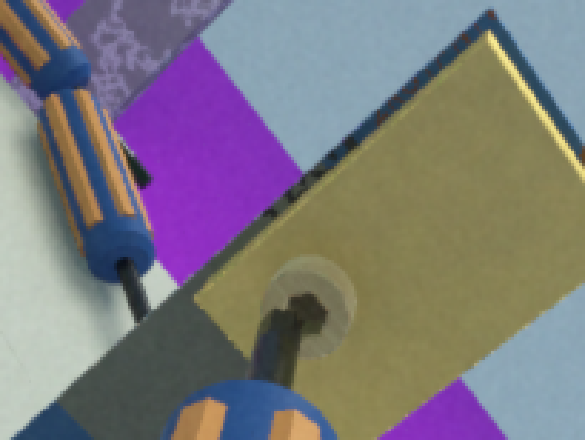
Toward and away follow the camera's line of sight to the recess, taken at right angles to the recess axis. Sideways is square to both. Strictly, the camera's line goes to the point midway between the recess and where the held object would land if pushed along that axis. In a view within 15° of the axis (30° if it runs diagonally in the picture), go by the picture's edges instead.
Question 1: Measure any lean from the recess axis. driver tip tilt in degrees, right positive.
-5.8

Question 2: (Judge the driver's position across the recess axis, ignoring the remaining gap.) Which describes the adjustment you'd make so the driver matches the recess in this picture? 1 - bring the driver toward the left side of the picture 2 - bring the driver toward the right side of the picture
2

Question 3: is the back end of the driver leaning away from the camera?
yes

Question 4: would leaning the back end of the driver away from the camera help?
no
